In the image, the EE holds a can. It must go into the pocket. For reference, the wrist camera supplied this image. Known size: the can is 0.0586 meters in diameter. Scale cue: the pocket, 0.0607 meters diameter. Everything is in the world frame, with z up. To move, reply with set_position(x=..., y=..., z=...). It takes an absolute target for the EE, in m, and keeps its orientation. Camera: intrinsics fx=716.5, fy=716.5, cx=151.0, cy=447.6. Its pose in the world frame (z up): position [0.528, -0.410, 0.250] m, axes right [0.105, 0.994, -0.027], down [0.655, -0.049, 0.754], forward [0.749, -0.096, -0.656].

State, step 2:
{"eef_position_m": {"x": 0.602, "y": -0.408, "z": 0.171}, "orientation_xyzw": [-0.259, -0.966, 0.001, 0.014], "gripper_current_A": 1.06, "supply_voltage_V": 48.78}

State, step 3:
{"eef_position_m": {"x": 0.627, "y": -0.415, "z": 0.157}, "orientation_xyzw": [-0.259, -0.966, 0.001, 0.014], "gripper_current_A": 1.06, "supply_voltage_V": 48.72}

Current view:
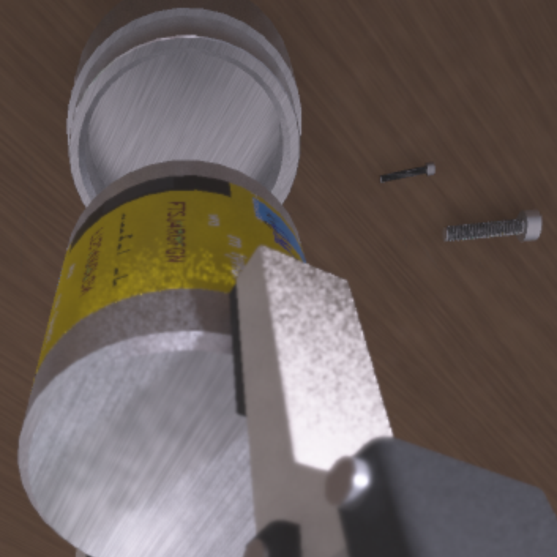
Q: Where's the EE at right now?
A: {"x": 0.627, "y": -0.415, "z": 0.157}

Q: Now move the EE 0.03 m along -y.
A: set_position(x=0.627, y=-0.445, z=0.157)

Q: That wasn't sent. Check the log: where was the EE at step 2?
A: {"x": 0.602, "y": -0.408, "z": 0.171}
